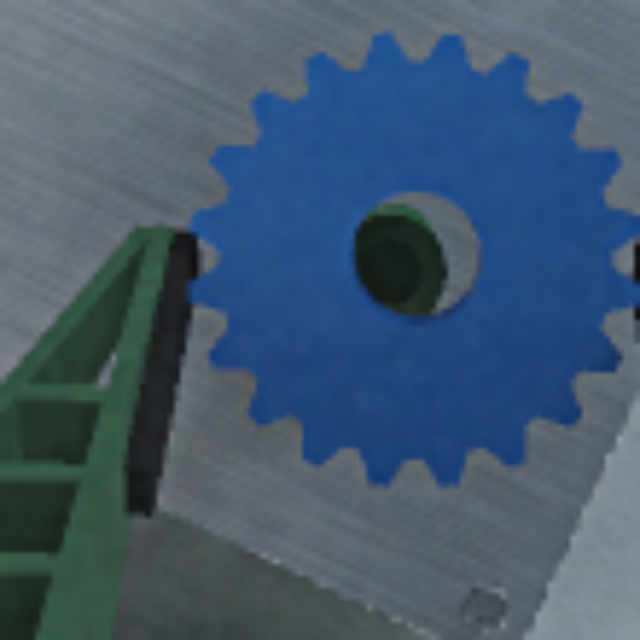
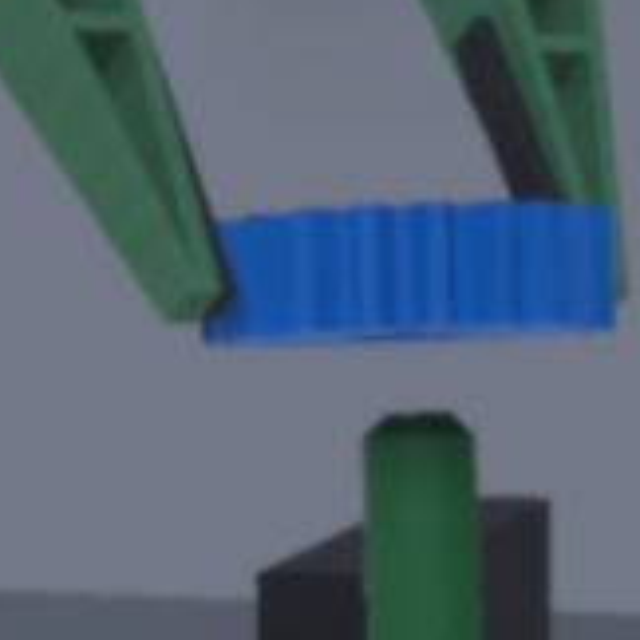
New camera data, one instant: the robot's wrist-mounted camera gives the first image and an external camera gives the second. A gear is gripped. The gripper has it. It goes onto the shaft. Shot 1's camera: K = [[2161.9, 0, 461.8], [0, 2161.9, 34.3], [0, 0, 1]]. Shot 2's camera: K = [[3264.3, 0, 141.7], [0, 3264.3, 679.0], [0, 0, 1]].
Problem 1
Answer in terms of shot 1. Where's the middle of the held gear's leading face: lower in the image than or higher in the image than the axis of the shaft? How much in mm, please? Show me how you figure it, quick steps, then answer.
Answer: Leading end at x=416, y=252, shaft at x=389, y=273
Gap along the axis ≈ 6.2 mm
Pushed straight on, it lands at x=415, y=249
Its miss has a component of 23.1 px up in the image
Scale that way ≈ 12.33 px/mm
Offset = 23.1 / 12.33 = 1.9 mm
Answer: Higher, 1.9 mm
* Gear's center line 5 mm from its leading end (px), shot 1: x=416, y=255
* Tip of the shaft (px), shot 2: x=417, y=412
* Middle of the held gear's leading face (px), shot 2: x=407, y=336
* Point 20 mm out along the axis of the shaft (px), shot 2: x=410, y=169
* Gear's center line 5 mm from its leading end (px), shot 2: x=405, y=275
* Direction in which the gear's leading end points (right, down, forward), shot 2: [0.03, 1.00, 0.06]
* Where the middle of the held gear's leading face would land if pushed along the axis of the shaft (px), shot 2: x=410, y=412
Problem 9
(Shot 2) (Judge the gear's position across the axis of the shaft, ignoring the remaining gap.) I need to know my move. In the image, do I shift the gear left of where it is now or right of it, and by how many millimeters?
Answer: Right of it, 0.6 mm
